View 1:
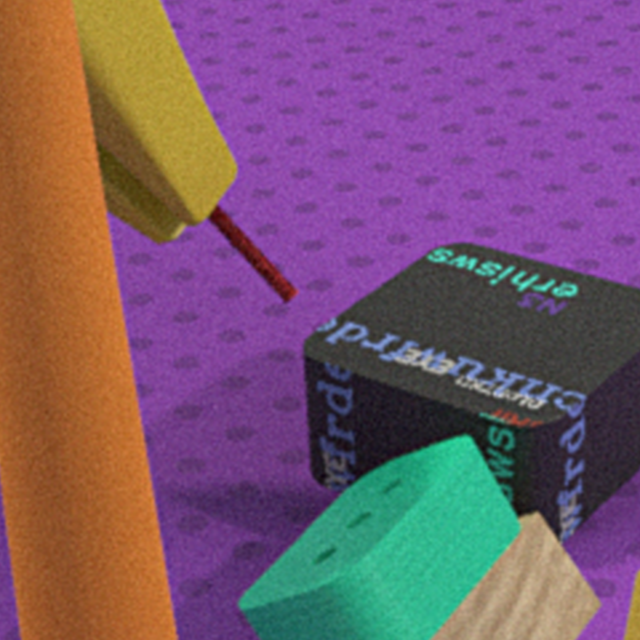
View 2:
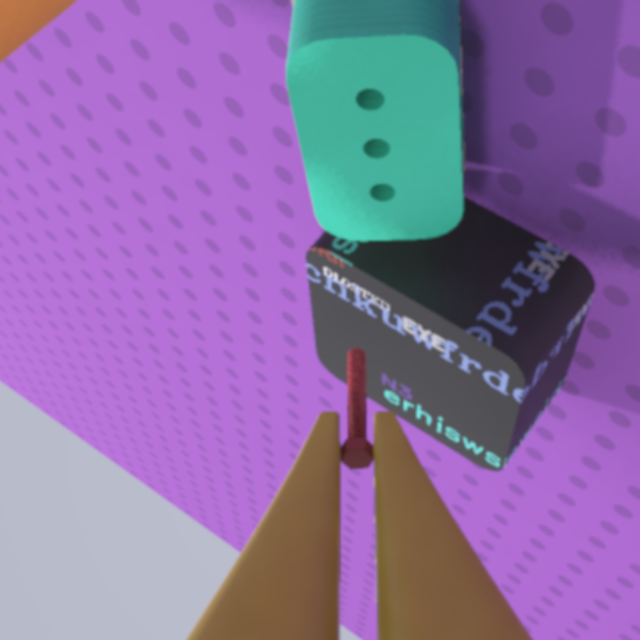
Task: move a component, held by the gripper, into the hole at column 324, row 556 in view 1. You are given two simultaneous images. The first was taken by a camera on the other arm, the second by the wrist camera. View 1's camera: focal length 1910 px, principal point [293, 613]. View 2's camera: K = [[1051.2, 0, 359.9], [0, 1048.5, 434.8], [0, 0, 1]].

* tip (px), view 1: [291, 297]
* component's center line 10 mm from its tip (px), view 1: [247, 249]
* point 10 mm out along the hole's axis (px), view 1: [290, 500]
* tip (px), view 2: [356, 354]
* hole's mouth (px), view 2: [370, 99]
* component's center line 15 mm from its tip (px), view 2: [357, 423]
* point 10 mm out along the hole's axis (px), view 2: [367, 146]
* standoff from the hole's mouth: 0.0339 m
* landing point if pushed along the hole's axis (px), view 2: [366, 191]
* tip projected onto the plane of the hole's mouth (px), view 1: [402, 483]
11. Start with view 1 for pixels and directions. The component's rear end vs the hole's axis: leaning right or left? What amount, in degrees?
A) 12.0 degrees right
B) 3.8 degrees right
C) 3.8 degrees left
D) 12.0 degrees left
D
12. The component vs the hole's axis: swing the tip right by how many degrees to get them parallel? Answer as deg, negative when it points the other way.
-12.0
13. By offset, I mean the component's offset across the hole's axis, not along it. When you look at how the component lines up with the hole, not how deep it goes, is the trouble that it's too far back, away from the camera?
Yes
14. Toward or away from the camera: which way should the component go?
Toward the camera
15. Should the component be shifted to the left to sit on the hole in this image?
Yes
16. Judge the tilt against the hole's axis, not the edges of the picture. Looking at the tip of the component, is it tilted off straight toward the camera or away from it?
Away
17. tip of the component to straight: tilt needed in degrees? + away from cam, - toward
-6.2°
